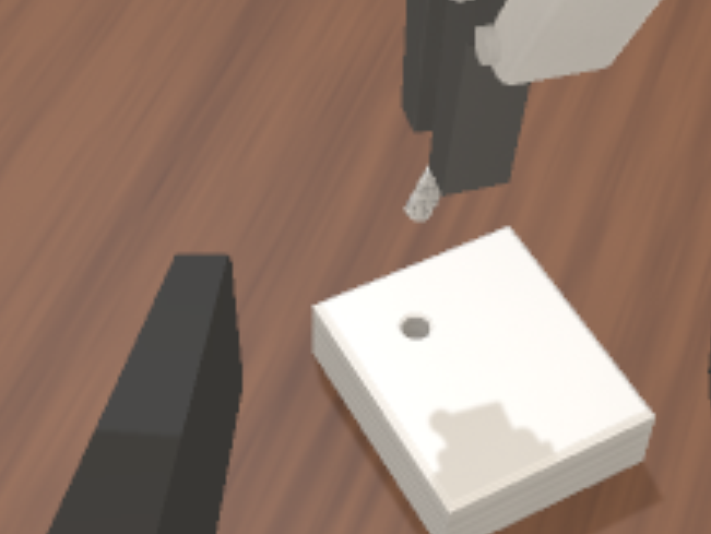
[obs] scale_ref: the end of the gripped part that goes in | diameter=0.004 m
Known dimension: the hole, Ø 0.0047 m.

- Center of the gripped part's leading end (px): x=416, y=212
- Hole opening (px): x=416, y=326
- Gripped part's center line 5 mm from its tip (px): x=429, y=189
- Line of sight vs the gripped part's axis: 51 deg
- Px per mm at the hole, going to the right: 6.1
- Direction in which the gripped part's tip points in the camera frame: [-0.40, 0.62, 0.68]
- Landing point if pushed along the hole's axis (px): x=408, y=332
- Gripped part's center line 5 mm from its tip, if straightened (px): x=418, y=190
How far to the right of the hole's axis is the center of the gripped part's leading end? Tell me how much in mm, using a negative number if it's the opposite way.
-1.1
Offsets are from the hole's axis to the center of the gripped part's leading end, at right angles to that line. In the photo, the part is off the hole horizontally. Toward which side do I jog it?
The right side
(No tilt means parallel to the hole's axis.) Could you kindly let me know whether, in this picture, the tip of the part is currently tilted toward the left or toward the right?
The tip is tilted toward the left.
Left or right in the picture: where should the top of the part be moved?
Left
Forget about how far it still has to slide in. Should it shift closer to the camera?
No
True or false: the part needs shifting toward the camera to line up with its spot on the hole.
False
